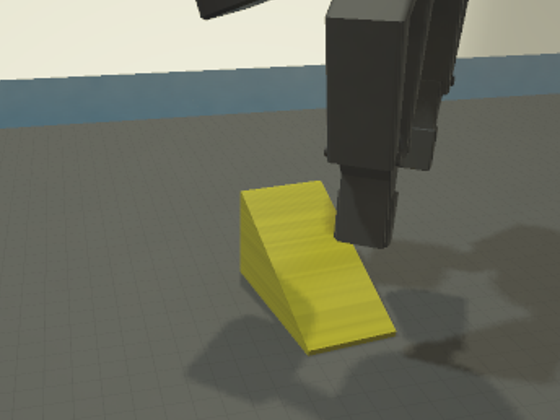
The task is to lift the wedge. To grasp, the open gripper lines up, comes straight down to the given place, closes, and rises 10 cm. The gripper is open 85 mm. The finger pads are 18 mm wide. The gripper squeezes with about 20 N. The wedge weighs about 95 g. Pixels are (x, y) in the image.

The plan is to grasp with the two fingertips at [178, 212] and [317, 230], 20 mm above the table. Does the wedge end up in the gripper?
No.
